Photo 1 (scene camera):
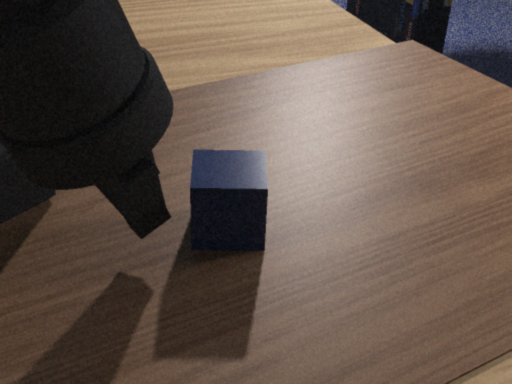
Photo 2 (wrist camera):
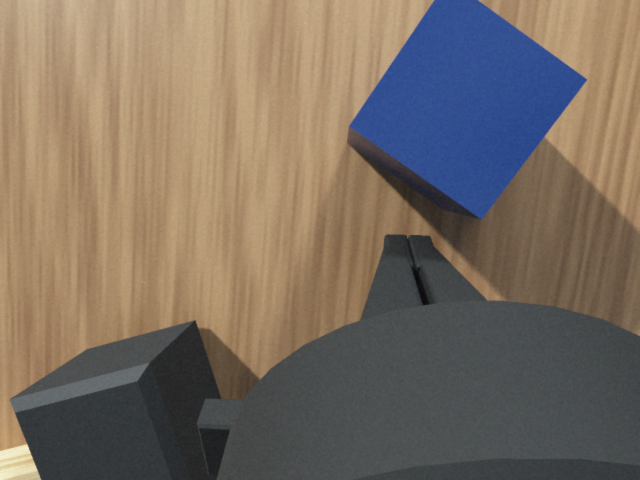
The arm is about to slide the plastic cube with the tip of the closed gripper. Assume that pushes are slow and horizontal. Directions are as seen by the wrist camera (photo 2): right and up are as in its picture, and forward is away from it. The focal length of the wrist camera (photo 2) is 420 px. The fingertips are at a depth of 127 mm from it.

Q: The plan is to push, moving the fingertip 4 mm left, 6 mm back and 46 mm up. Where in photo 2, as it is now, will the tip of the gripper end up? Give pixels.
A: (393, 104)

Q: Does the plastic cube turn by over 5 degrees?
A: Yes.
